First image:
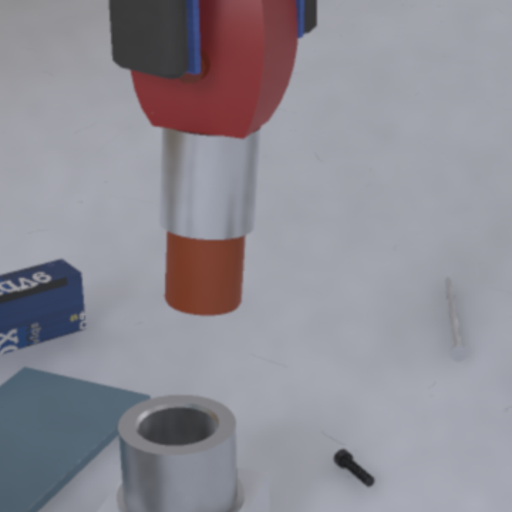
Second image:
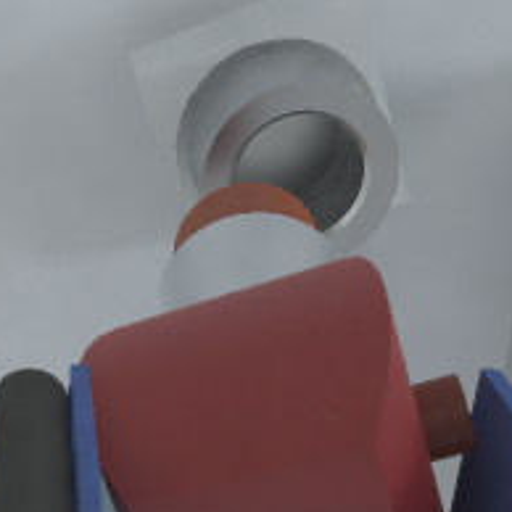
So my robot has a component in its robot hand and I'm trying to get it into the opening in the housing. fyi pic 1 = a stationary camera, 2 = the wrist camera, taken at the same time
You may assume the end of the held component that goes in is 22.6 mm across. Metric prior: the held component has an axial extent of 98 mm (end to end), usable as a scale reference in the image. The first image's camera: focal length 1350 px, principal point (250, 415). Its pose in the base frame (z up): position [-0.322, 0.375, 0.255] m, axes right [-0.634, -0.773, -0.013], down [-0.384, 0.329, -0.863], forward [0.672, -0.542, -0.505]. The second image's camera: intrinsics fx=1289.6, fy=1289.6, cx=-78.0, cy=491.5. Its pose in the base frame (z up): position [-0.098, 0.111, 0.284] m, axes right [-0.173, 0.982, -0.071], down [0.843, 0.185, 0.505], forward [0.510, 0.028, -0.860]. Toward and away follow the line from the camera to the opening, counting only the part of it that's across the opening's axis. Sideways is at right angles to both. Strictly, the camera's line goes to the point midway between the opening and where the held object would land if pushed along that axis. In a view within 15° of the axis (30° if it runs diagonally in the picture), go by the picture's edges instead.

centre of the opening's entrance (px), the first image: (177, 423)
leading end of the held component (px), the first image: (203, 302)
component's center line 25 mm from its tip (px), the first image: (206, 219)
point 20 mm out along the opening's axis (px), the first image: (174, 364)
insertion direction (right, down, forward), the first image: [0.01, 0.86, 0.51]
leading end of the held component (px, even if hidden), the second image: (245, 249)
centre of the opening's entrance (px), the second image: (299, 179)
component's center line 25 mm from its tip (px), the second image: (252, 308)
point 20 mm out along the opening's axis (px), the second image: (321, 215)
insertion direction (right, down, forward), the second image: [0.07, -0.51, 0.86]
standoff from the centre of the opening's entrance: 34.3 mm
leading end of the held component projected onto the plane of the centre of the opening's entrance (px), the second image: (218, 185)
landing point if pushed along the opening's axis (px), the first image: (206, 403)
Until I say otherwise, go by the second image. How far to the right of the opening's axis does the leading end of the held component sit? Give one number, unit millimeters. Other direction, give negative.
-12.9
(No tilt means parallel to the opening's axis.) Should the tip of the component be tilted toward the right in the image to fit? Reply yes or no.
no
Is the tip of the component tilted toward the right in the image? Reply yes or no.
yes
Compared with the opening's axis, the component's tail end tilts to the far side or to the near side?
near side
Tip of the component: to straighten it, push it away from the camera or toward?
Toward
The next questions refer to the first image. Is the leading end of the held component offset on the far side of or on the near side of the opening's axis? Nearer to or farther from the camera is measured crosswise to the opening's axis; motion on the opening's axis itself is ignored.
far side
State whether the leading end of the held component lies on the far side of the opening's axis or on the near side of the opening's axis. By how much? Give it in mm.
11.3 mm to the far side
